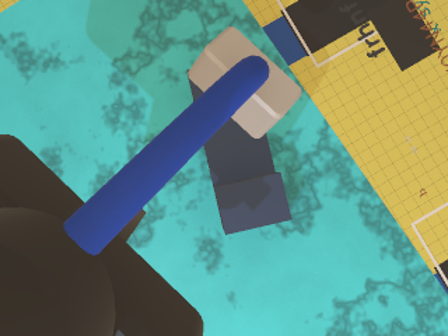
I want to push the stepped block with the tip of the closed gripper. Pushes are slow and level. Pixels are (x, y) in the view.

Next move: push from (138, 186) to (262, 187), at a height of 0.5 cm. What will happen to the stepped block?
It slides, and turns counterclockwise by about 35° (seen from above).
